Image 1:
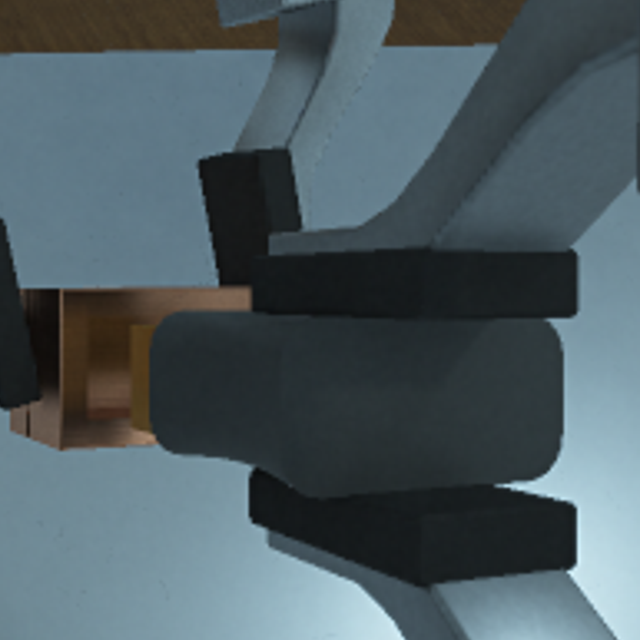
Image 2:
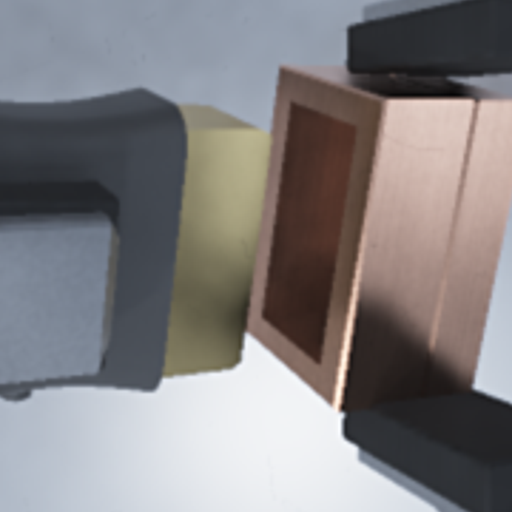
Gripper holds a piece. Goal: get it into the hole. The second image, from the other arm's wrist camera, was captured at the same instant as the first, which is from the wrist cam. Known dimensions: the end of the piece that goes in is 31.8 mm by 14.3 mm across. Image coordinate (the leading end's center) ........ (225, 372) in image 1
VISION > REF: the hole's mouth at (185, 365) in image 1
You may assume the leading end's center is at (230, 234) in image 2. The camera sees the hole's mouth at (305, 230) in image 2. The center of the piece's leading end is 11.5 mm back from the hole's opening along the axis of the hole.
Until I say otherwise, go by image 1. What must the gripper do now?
It's lined up and straight, so slide it straight in.
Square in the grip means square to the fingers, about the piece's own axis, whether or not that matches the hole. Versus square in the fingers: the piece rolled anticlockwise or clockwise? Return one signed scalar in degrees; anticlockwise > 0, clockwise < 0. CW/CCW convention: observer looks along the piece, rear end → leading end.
0.0
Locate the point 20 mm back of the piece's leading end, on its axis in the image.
(309, 384)
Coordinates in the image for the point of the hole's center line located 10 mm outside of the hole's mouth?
(219, 370)
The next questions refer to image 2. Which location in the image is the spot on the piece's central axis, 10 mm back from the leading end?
(161, 237)
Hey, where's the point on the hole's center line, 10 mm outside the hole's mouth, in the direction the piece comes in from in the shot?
(241, 233)
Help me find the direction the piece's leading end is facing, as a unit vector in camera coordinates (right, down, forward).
[0.93, -0.01, 0.37]
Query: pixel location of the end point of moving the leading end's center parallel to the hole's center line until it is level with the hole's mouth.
(304, 230)
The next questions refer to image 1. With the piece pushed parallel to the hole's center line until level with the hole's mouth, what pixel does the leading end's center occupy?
(185, 366)
